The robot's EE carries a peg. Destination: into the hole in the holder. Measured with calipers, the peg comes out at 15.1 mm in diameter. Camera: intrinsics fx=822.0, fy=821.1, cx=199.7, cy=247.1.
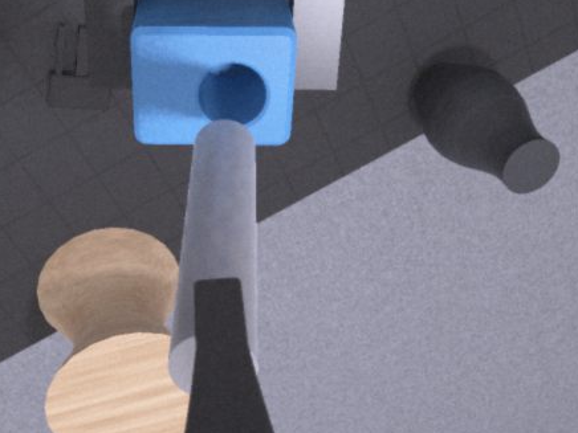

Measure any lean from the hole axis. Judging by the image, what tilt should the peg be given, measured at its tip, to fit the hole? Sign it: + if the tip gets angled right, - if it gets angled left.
-2°

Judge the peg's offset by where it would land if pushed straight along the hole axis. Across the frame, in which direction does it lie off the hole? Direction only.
left
